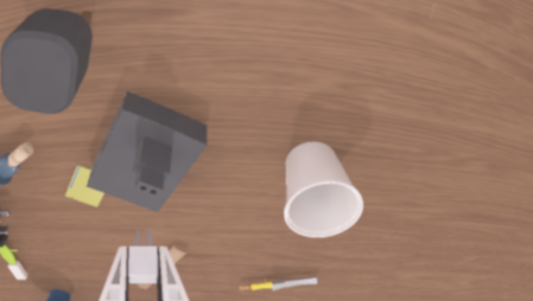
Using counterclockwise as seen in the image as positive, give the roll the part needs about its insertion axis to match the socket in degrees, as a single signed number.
-23
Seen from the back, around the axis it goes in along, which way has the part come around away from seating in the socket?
Counterclockwise
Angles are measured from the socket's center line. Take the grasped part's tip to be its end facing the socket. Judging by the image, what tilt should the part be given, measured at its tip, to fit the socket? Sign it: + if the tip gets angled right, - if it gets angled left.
6°
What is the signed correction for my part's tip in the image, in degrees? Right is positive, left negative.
6°
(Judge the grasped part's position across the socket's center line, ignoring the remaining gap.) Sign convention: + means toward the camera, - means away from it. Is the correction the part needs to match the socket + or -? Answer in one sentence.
The correction is -.
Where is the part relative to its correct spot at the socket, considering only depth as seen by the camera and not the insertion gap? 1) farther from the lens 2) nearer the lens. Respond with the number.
2
